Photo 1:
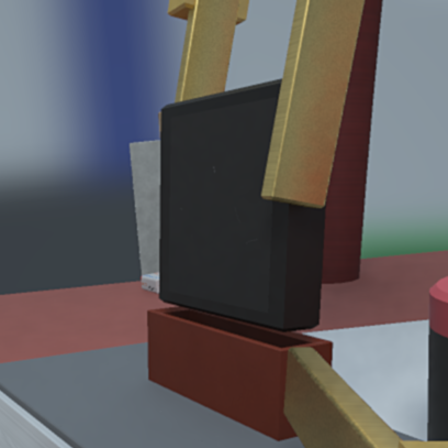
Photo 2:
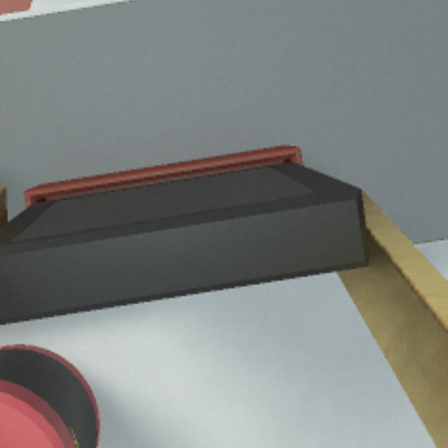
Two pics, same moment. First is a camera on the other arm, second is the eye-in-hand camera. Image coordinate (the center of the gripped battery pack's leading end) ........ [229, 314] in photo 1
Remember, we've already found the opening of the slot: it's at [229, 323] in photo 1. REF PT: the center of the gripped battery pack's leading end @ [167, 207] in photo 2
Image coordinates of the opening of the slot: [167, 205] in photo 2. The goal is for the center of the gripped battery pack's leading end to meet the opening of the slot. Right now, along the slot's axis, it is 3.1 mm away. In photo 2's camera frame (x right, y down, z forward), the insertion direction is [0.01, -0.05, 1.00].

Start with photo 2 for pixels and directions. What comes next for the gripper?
It's lined up and straight, so slide it straight in.
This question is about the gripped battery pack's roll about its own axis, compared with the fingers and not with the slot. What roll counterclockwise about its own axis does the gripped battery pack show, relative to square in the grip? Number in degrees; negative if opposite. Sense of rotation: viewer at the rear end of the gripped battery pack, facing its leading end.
+10
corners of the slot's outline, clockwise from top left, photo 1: [157, 310], [189, 306], [319, 340], [281, 346]
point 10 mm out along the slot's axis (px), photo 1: [229, 293]
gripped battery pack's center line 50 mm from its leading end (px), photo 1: [234, 159]
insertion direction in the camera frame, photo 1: [0.02, 0.98, 0.21]
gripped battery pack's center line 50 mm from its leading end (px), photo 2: [169, 240]
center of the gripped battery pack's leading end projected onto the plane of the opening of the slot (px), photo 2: [167, 206]
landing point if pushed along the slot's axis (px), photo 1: [229, 323]
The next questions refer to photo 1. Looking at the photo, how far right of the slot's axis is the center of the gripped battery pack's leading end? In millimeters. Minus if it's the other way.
+0.2
